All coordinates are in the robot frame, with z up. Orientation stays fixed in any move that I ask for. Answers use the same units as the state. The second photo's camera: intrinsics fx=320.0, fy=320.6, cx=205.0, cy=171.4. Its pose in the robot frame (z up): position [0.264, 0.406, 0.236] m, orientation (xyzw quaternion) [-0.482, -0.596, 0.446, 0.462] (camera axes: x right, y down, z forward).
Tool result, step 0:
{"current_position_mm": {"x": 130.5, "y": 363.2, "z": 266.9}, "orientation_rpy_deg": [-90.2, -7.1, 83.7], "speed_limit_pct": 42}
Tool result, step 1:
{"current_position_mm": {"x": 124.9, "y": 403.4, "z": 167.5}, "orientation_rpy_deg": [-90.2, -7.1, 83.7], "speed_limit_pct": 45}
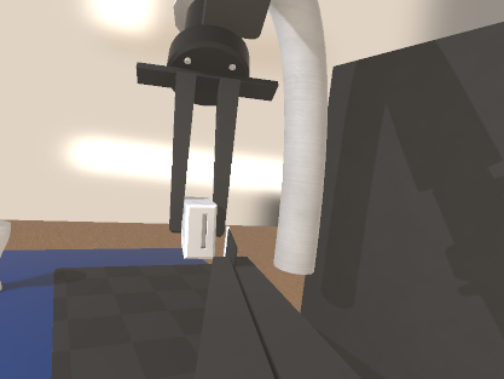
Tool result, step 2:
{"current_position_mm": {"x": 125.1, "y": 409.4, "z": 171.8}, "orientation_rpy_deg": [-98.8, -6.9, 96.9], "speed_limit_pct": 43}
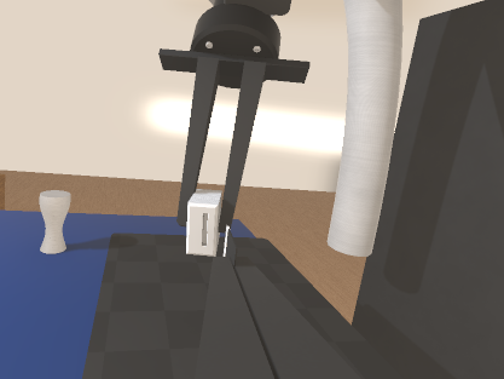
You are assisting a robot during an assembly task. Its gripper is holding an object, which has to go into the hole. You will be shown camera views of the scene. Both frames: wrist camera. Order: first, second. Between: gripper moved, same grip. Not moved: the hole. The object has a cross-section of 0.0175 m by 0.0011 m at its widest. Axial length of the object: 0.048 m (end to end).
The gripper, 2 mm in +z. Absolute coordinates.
{"x": 125.1, "y": 409.4, "z": 173.8}
